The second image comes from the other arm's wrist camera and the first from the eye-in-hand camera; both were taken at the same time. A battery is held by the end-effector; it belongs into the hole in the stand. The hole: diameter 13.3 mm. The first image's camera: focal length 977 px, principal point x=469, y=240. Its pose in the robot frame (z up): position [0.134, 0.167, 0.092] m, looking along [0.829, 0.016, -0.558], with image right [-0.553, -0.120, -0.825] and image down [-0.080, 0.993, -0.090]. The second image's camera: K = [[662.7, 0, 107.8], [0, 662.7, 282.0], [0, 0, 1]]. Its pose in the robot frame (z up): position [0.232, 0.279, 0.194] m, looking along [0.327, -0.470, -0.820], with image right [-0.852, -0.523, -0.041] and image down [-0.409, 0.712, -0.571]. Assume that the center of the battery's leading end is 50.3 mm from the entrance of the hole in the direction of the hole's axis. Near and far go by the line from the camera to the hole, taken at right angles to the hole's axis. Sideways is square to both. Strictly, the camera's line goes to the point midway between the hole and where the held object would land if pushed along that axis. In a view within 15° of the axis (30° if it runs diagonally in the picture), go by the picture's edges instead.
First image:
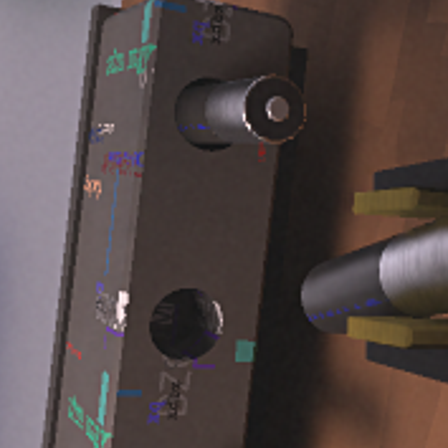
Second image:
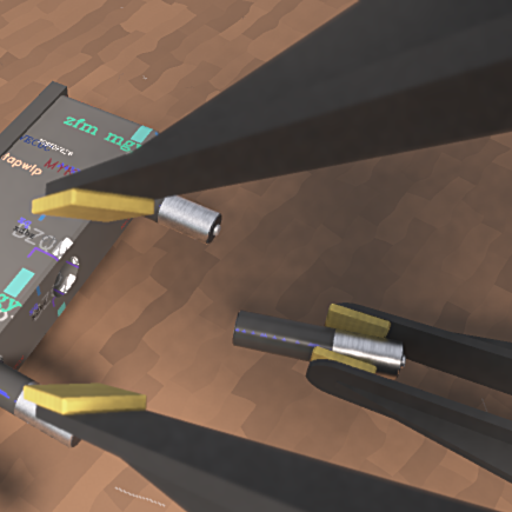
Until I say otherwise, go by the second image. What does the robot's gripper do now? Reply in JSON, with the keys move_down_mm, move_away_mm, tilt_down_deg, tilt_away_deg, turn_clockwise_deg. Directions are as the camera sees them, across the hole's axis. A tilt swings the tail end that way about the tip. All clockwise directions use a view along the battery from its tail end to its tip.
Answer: {"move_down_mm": 8.2, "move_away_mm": -9.3, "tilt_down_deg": 14, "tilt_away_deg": -2, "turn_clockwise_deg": 0}
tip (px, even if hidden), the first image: x=336, y=297
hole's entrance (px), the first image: x=186, y=324
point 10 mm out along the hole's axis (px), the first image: x=204, y=333
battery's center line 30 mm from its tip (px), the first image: x=434, y=269
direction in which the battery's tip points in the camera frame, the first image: [-0.49, 0.16, 0.86]
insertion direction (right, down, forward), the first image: [-0.55, -0.08, 0.83]
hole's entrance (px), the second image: x=66, y=277
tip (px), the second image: x=235, y=327
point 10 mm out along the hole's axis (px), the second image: x=94, y=291
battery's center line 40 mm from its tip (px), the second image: x=383, y=357
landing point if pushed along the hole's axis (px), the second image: x=88, y=257
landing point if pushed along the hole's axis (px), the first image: x=215, y=262
